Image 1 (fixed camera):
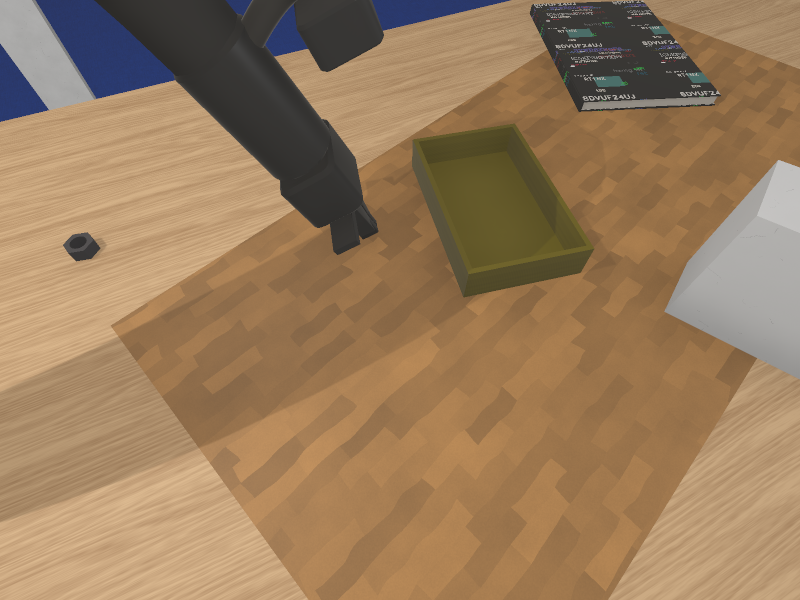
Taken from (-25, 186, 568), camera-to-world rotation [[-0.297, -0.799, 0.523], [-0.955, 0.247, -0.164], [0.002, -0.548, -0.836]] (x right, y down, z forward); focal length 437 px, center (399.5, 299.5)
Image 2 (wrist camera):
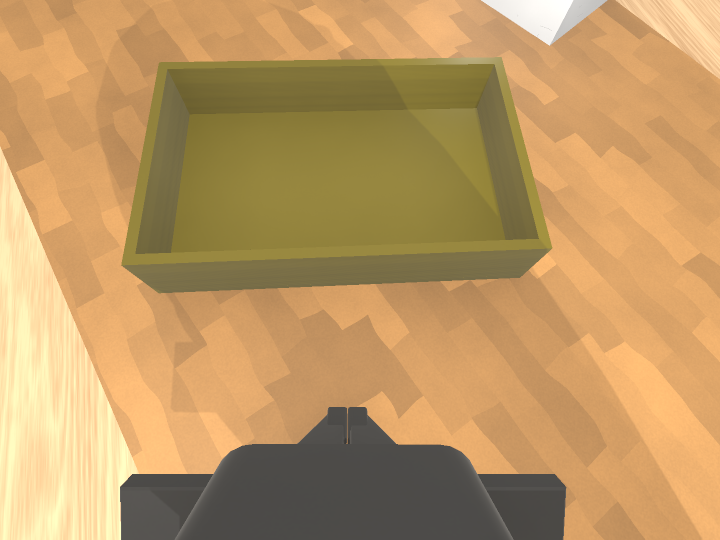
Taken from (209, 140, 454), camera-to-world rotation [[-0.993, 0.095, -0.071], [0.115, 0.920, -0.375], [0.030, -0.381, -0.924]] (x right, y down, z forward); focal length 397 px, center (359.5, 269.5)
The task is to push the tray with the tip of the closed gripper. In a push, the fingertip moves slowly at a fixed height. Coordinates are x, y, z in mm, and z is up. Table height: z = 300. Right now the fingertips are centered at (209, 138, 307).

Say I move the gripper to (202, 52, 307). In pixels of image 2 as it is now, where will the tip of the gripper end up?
(343, 209)

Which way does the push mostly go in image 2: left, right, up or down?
up

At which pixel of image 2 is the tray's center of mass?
(338, 176)

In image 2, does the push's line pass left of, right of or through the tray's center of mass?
Through it

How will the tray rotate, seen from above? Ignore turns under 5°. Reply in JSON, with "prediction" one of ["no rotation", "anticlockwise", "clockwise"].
{"prediction": "no rotation"}
